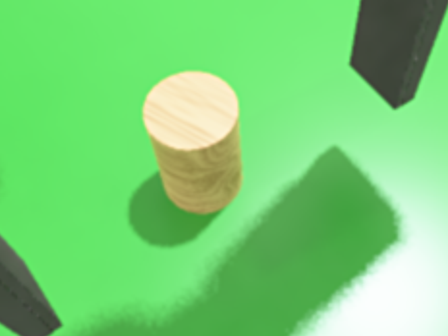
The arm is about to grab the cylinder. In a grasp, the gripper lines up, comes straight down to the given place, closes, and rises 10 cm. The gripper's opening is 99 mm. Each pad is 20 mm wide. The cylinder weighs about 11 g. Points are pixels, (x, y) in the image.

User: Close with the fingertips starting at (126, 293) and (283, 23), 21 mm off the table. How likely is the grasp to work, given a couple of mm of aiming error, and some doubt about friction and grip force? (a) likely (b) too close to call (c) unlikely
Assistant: a
